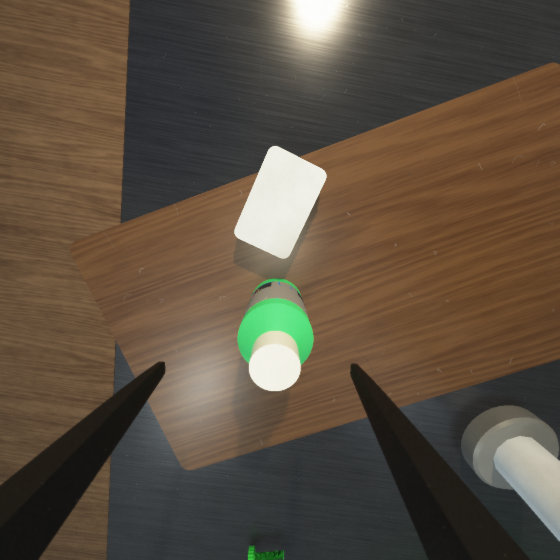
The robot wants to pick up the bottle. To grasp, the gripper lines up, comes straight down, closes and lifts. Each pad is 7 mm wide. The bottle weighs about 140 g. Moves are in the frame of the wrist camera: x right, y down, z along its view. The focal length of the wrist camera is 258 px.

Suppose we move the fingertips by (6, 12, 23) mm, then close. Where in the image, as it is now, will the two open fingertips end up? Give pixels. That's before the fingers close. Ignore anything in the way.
(191, 373) and (350, 374)

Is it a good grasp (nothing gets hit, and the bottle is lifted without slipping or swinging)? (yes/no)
no

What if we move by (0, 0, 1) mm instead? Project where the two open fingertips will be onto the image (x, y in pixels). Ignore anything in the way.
(165, 366) and (350, 368)

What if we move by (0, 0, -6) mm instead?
(160, 370) and (353, 372)

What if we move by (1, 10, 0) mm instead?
(167, 385) and (352, 387)

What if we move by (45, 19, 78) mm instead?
(259, 358) and (378, 359)

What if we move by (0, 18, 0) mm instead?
(165, 399) and (350, 401)

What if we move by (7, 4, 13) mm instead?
(186, 365) and (356, 367)

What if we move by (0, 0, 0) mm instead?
(164, 366) and (349, 368)
